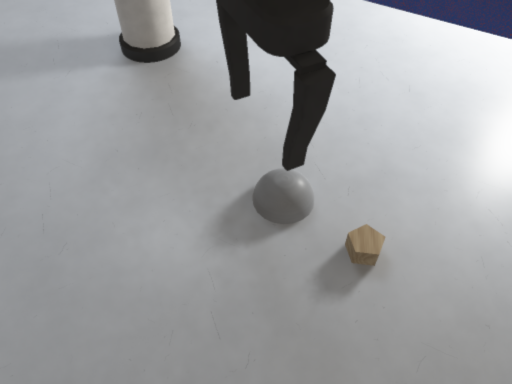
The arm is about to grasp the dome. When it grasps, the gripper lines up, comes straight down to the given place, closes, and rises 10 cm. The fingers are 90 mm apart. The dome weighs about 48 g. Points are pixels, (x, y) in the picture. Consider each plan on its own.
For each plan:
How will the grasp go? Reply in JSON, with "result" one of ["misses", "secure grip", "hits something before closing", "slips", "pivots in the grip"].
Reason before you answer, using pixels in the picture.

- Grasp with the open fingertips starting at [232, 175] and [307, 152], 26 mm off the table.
Way in: clear.
Between the pads: nothing. They close 1 mm to the side of it.
Answer: {"result": "misses"}

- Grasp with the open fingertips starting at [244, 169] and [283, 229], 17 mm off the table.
Way in: clear.
The fingers overlap it by 12 mm from their tips.
They meet a corner or a slope.
That's too steep for friction to hold.
Answer: {"result": "slips"}
